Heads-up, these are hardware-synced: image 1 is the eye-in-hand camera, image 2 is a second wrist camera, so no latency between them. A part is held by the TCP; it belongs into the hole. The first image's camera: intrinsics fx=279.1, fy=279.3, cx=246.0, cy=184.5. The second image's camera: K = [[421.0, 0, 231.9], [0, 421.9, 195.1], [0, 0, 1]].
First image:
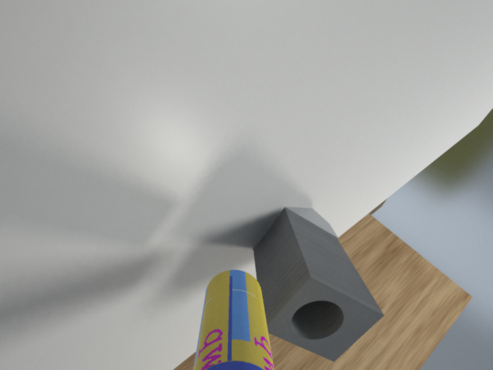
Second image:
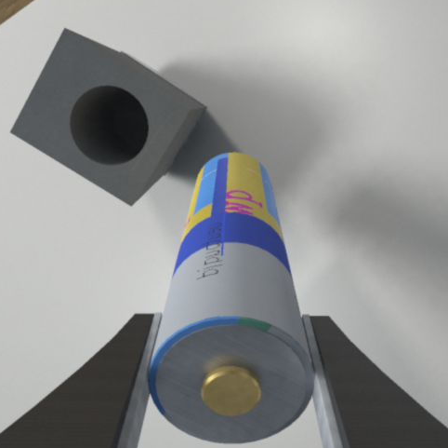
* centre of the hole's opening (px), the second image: (109, 126)

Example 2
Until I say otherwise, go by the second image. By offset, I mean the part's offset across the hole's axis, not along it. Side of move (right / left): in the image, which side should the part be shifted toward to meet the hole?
Left

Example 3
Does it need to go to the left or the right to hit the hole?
left
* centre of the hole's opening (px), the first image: (317, 320)

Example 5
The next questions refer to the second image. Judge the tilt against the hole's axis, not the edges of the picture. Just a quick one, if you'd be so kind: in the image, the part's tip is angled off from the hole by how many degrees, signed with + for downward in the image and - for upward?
-10°
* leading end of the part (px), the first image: (233, 294)

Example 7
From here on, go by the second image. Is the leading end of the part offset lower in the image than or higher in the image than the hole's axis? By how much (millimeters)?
lower, 17 mm

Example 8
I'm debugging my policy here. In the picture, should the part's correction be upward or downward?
Upward
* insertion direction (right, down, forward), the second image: [0.01, -0.21, 0.98]
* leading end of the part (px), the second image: (233, 188)
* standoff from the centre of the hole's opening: 2 mm
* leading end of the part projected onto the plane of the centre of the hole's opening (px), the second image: (233, 187)
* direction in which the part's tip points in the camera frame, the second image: [0.01, -0.37, 0.93]
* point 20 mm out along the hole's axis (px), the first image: (333, 369)
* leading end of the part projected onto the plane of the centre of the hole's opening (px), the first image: (233, 291)
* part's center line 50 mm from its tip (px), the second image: (232, 293)
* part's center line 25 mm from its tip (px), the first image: (233, 347)

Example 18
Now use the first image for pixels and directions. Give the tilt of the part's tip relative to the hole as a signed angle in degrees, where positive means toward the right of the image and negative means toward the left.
-2°

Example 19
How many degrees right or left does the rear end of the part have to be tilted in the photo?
2° left.
